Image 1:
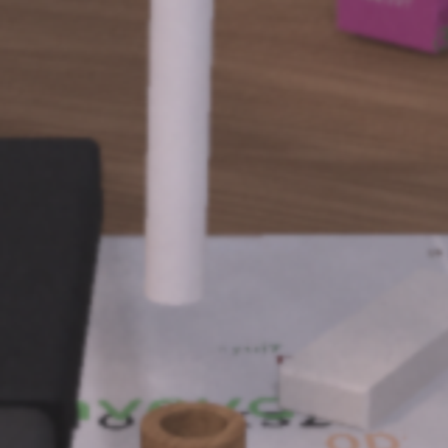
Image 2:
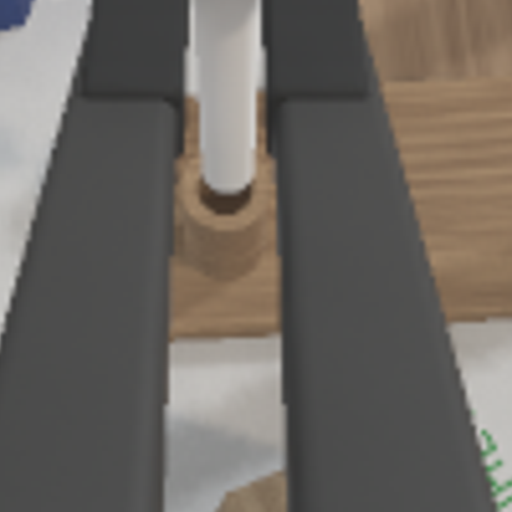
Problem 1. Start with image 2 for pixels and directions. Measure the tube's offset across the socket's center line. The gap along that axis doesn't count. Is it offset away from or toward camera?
Toward
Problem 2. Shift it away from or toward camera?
Away
